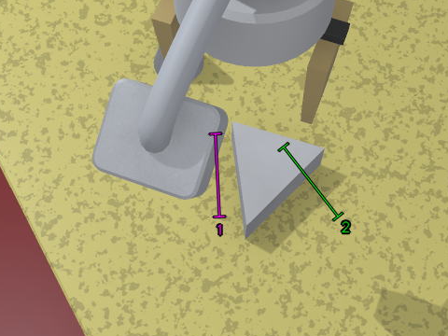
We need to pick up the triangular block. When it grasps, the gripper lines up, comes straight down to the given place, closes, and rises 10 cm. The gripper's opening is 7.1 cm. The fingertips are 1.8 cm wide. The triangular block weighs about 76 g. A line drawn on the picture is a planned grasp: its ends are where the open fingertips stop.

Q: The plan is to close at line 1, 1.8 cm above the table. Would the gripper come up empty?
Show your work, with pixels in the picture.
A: Open fingertips: [215, 133] and [219, 216]
Way in: clear.
Between the pads: nothing. They close 0.5 cm to the side of it.
Answer: Yes
